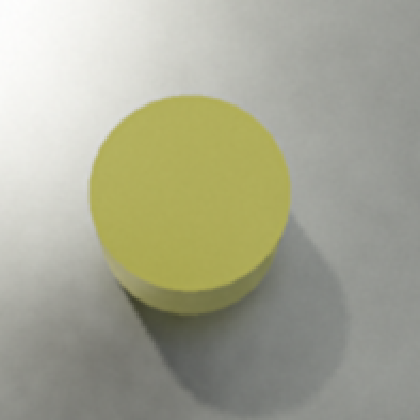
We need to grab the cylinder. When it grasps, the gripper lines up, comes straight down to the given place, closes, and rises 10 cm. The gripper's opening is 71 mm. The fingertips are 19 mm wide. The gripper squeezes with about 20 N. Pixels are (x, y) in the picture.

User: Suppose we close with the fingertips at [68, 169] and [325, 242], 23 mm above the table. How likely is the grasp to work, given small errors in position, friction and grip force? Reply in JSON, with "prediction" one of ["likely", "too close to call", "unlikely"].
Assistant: {"prediction": "likely"}
